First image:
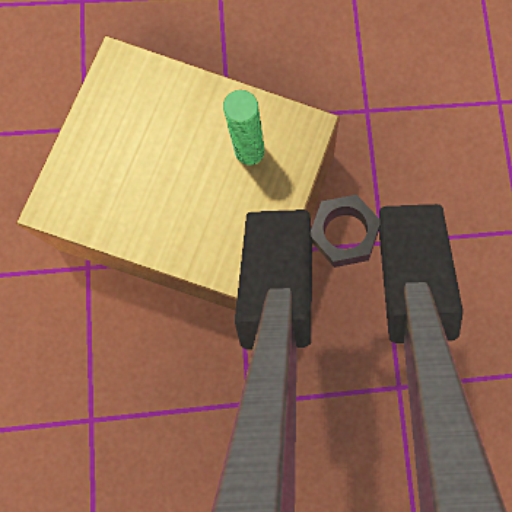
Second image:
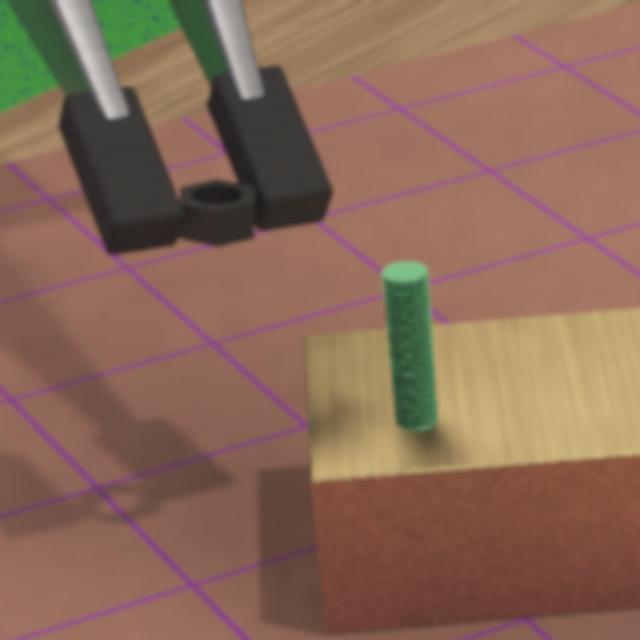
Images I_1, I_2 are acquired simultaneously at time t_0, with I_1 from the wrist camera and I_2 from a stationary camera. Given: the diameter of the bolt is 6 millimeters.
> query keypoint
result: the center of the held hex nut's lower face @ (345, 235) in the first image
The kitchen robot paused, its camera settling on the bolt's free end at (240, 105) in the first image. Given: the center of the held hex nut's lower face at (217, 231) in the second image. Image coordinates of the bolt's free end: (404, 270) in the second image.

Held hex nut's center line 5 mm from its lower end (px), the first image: (345, 227)
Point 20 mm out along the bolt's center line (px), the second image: (393, 122)
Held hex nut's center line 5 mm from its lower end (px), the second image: (216, 195)
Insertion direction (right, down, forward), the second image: [0.05, 0.84, 0.53]
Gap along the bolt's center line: 0.5 mm
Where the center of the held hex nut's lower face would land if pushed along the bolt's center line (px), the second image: (218, 235)
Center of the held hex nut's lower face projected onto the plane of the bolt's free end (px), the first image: (345, 236)

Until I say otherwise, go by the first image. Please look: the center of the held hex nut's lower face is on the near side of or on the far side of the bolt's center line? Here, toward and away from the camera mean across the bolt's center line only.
Near side

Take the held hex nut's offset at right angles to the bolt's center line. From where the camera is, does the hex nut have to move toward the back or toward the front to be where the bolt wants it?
back

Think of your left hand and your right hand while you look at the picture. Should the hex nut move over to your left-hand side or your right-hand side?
It should move over to the left-hand side.

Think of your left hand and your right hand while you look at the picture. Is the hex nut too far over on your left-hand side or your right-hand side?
It's too far over on the right-hand side.

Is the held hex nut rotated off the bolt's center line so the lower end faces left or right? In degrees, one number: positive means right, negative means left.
+4

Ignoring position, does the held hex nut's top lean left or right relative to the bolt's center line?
Left
